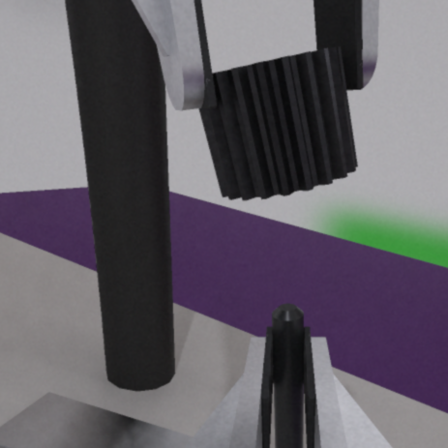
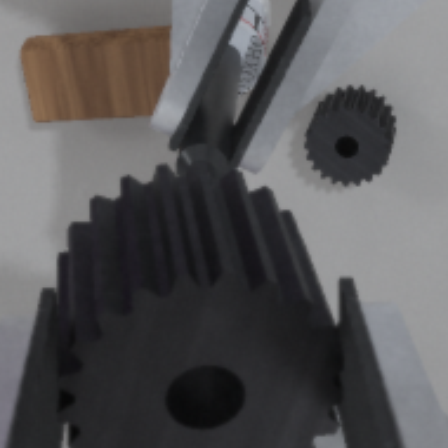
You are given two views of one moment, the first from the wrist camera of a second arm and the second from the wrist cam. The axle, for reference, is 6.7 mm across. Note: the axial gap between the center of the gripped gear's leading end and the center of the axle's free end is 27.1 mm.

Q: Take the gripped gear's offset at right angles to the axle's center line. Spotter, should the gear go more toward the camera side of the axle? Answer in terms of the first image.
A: No
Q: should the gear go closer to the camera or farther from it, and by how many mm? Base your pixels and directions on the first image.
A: farther from the camera, 1.2 mm
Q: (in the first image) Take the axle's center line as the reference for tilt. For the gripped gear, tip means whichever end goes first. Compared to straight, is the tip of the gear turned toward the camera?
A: No
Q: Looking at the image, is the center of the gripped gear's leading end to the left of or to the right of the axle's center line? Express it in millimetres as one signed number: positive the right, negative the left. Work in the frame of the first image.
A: 0.4
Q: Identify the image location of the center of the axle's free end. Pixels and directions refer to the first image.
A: [287, 307]
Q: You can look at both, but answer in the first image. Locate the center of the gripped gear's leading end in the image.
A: [288, 178]
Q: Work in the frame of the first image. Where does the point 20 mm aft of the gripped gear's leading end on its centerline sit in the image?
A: [265, 65]
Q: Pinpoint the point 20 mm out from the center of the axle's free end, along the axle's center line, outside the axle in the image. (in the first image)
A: [286, 214]
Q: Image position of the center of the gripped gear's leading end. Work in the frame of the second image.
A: [182, 273]
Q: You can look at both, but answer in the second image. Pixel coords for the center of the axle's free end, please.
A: [201, 173]
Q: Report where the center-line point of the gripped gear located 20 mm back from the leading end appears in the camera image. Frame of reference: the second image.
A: [205, 396]
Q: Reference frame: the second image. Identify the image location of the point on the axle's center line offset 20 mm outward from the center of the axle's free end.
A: [187, 251]
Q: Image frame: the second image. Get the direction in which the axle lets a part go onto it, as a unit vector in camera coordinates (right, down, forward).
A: [0.09, -0.43, 0.90]
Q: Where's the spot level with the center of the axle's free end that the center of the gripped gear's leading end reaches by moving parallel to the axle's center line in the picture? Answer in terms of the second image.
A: [201, 164]
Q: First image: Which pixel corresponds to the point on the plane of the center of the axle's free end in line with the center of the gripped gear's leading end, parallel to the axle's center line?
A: [289, 309]
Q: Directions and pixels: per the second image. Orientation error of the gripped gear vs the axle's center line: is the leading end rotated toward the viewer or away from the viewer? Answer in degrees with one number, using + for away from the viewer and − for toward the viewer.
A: -1
